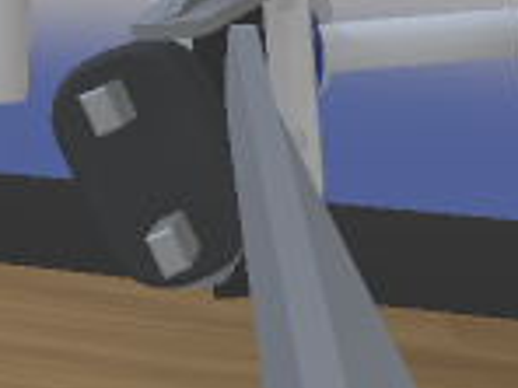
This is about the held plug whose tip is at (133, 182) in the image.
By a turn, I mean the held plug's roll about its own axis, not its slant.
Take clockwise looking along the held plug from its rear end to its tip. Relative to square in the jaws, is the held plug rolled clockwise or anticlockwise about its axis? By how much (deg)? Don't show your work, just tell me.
21° clockwise

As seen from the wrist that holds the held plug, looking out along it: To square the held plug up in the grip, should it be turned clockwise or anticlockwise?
anticlockwise
